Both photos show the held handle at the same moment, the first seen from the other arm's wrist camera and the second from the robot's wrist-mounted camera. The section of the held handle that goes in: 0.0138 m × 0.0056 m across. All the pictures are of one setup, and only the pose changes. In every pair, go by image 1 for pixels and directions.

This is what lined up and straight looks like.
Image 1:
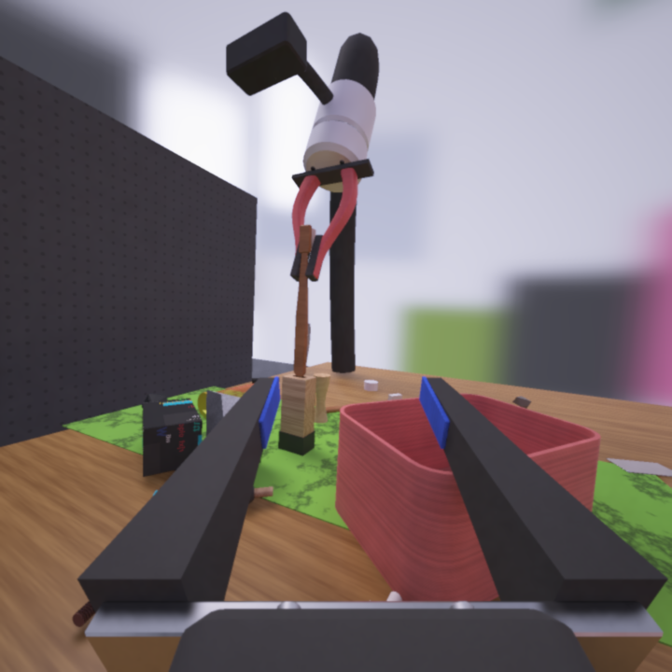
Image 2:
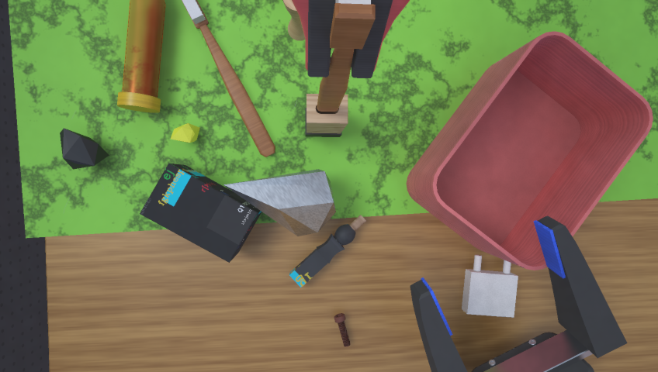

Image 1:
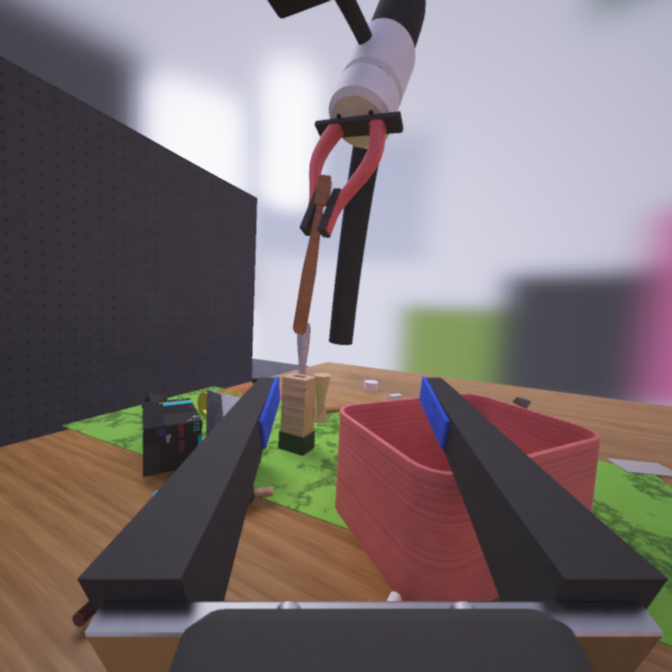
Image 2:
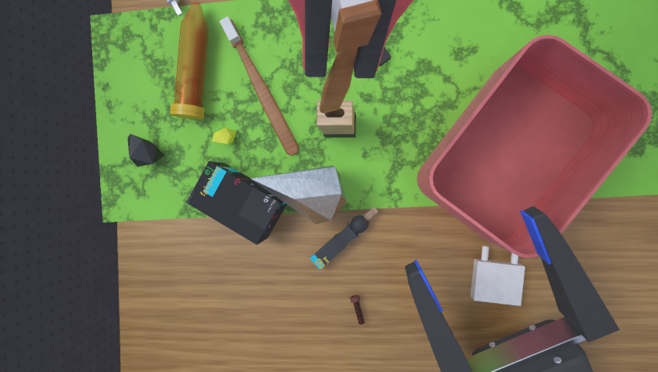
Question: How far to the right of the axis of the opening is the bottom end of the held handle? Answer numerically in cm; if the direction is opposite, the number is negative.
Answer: -0.25

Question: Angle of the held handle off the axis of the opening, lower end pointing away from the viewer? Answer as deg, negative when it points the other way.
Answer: 5

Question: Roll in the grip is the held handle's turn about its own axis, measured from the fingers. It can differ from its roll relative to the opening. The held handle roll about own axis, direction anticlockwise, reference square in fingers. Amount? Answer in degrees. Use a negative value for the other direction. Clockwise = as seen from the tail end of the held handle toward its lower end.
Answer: 16

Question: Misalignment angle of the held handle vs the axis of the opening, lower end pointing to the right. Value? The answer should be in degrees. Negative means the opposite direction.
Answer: -7

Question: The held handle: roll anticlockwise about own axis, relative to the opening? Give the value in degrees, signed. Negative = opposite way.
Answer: 16
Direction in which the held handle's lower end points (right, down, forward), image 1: [-0.18, 0.97, 0.14]

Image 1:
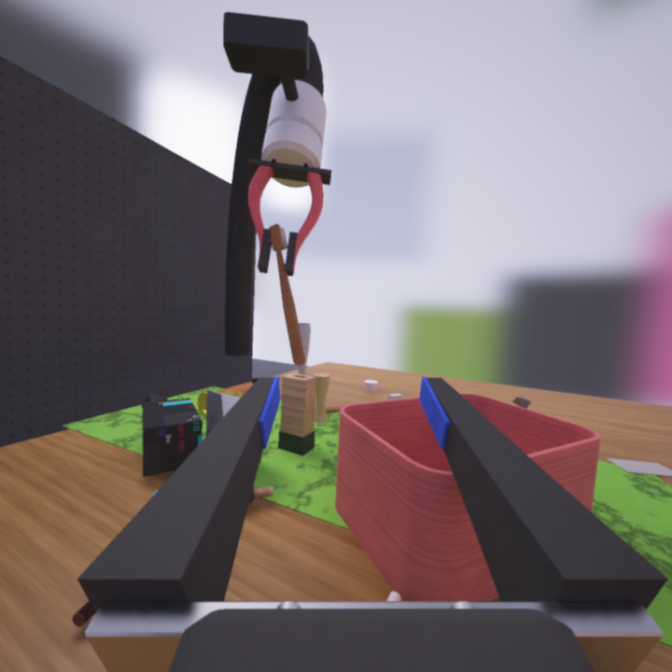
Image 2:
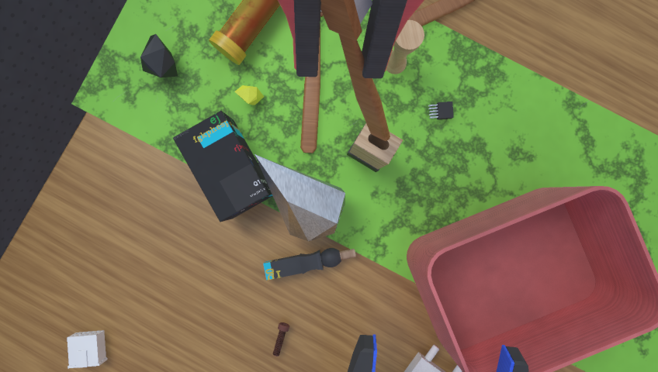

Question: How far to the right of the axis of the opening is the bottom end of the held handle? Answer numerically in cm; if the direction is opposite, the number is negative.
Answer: 0.00

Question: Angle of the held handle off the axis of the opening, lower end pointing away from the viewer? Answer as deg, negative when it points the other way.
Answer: -10

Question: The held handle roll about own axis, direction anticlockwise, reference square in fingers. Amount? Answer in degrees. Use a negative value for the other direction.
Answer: -32

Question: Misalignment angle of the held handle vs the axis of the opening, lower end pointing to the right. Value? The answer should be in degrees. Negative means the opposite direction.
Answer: 13

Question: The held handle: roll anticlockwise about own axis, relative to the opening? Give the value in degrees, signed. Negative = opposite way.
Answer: 1
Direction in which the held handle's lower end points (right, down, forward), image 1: [0.19, 0.98, -0.07]

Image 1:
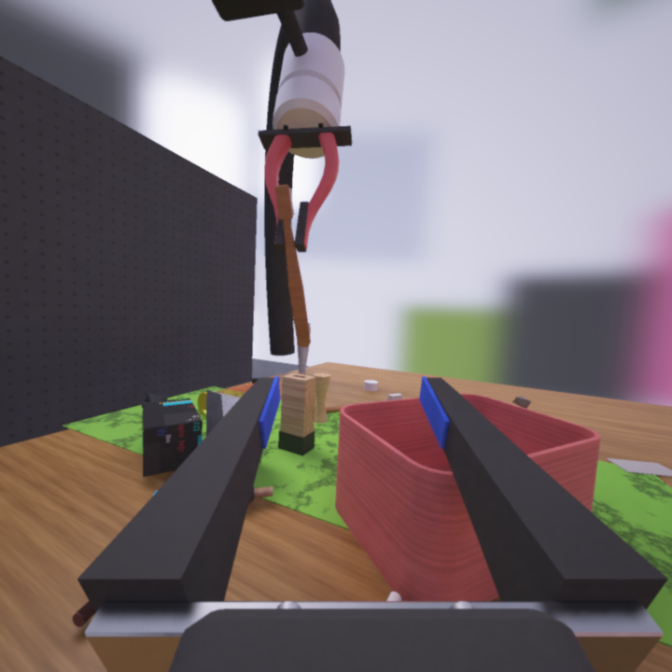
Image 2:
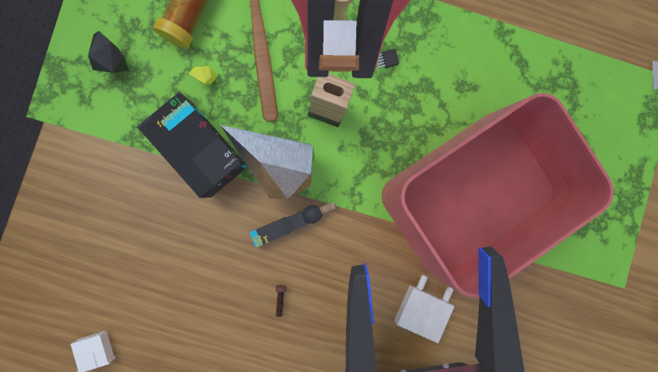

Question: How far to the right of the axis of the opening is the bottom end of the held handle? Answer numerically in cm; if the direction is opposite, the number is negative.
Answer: 0.37

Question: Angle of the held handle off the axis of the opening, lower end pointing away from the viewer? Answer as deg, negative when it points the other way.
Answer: 16

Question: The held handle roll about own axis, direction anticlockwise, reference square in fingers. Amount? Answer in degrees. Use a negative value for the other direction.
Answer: 1

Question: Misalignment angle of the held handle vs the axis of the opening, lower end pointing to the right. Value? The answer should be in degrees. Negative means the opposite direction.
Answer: 10

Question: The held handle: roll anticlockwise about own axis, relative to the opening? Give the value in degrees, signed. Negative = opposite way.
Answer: 19
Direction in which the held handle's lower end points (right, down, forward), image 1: [0.09, 0.93, 0.36]

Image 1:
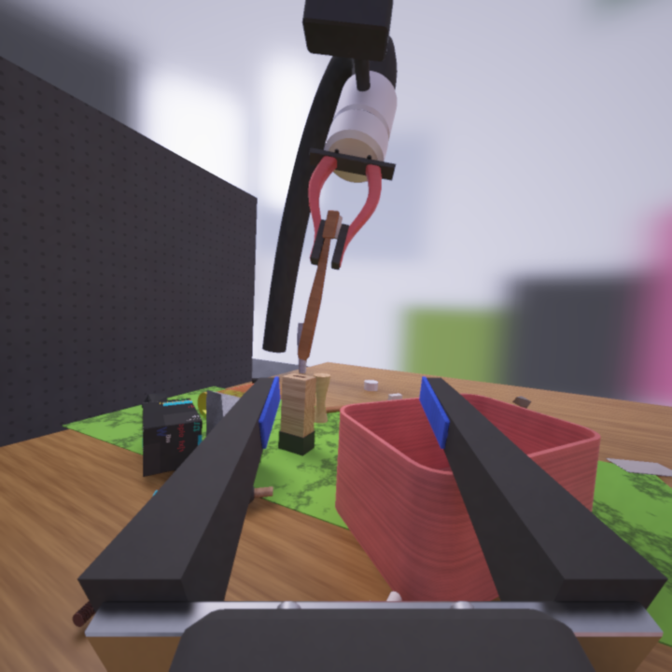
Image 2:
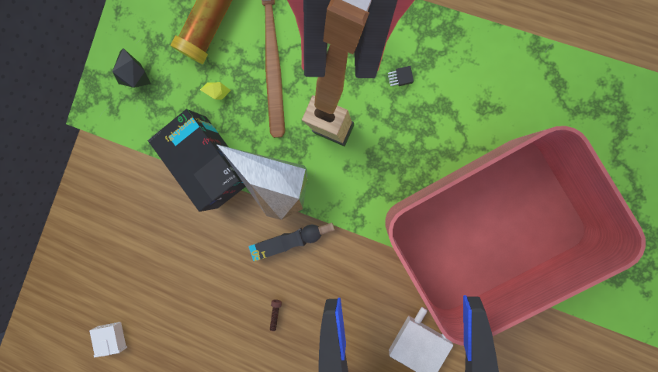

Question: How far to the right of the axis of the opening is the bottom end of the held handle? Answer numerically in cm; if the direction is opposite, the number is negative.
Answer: 0.21

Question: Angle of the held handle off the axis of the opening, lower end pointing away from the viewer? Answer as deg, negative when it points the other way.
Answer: 2

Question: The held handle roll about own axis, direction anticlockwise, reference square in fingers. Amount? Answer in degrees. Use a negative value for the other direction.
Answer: -22

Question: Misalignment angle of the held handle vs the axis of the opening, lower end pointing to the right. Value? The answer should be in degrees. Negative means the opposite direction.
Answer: -9

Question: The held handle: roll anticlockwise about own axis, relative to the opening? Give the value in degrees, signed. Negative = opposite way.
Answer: 1
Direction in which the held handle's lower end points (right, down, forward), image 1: [-0.22, 0.97, 0.09]
